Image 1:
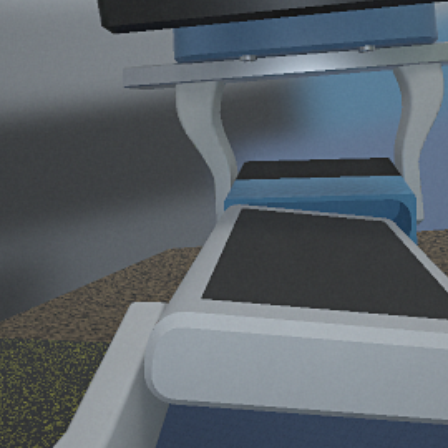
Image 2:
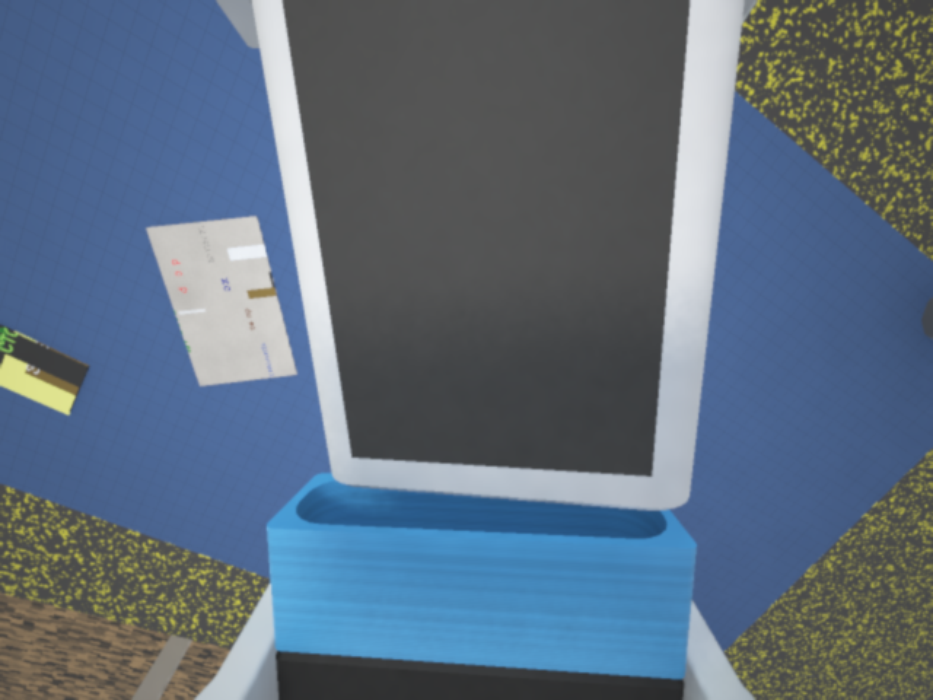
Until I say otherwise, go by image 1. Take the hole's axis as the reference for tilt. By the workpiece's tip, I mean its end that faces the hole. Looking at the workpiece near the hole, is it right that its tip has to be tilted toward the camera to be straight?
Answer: Yes

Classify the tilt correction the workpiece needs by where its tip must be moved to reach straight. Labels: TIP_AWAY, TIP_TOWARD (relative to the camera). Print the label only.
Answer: TIP_TOWARD

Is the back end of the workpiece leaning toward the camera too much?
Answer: Yes

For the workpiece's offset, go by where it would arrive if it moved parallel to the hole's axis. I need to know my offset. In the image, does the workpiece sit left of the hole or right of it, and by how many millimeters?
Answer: Left of it, 2.7 mm

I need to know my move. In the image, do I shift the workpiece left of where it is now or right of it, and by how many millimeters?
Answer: Right of it, 2.7 mm

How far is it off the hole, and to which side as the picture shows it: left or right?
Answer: 2.7 mm to the left

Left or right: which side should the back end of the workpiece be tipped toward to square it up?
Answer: Left

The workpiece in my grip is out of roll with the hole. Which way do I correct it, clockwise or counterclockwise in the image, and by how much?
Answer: Counterclockwise, by 8°.

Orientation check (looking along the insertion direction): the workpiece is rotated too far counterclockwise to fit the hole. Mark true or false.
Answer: False

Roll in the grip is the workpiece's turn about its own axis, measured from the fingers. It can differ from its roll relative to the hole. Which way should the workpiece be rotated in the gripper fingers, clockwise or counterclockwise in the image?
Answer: Counterclockwise
